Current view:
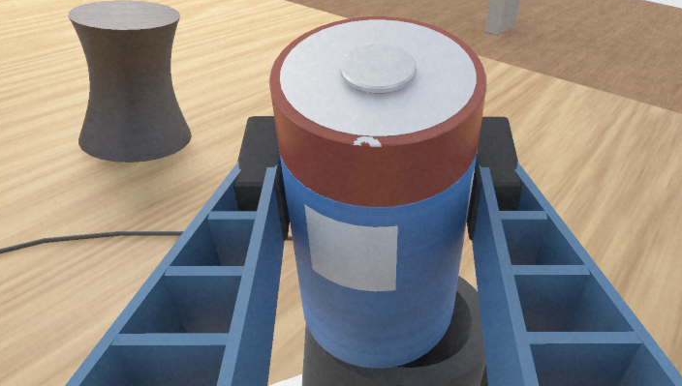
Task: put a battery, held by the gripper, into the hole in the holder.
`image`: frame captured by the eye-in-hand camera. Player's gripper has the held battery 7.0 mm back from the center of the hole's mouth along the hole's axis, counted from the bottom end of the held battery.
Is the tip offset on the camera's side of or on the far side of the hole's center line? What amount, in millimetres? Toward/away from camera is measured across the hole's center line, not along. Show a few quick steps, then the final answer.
Tip at (378, 298), hole at (400, 311)
Gap along the axis ≈ 7.0 mm
Pushed straight in, it lands at (375, 322)
Its miss has a component of 15.0 px towards the camera
Scale that way ≈ 3.04 px/mm
Offset = 15.0 / 3.04 = 4.9 mm
Answer: 4.9 mm to the camera's side
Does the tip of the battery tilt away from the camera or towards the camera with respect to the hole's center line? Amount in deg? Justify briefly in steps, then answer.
If it were straight, the battery would be seen about 49° from end-on
It's seen about 34° from end-on
Its back end leans 49 - 34 = 15° towards the camera, so its tip points away from the camera
Answer: 15 deg away
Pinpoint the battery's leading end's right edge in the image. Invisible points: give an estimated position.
(453, 307)
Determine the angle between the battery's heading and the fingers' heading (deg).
90
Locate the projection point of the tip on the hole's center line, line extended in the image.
(403, 287)
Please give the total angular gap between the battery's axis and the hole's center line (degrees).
16
